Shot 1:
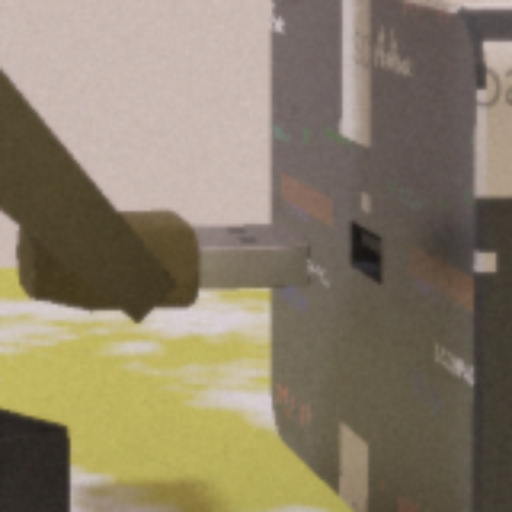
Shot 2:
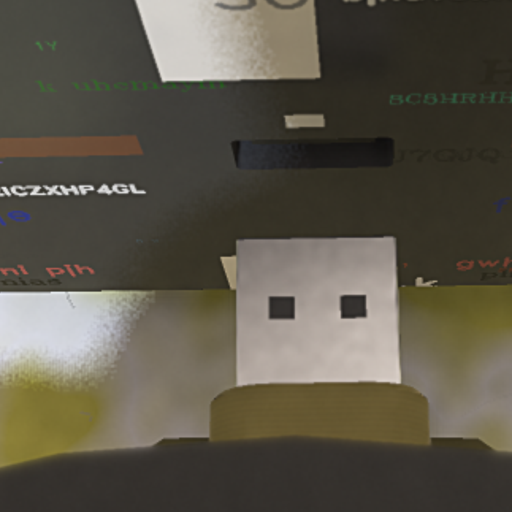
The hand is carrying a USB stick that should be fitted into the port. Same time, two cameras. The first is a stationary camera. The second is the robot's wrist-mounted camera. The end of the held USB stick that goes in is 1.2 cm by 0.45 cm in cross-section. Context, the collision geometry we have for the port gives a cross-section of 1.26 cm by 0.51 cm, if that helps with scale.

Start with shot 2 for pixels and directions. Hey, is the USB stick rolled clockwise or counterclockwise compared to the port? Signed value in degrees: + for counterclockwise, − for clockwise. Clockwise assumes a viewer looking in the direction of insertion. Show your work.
Across its tip, its midline runs from [238, 248] to [395, 245]
Matched to the port, that would run from [238, 249] to [395, 244]
So it's rolled about 2° clockwise
So: -2

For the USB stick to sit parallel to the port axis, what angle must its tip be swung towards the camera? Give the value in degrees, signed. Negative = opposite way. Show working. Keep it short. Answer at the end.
If it were straight, the USB stick would be seen about 68° from end-on
It's seen about 67° from end-on
Its tail end leans 68 - 67 = 1° towards the camera, so its tip points away from the camera
So: 1

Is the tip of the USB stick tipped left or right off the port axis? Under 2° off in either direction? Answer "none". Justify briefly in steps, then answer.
Tip at [316, 247]
10 mm back along its center line: [318, 372]
If it were straight, that would be at [316, 372]
The difference has a component of 1.9 px right
At about 13.47 px/mm, that's 1.9 / 13.47 = 0.1 mm
Its tail end leans asin(0.1 / 10) = 1° that way, so its tip points left
So: none
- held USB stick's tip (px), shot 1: [294, 254]
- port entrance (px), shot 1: [365, 252]
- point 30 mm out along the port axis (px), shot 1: [89, 261]
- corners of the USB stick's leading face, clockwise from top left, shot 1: [280, 223], [309, 244], [309, 287], [279, 263]
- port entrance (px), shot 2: [313, 153]
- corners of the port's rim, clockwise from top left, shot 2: [229, 140], [394, 137], [393, 166], [237, 169]
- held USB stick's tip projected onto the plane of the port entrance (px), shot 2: [316, 153]
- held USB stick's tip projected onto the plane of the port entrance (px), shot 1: [366, 251]
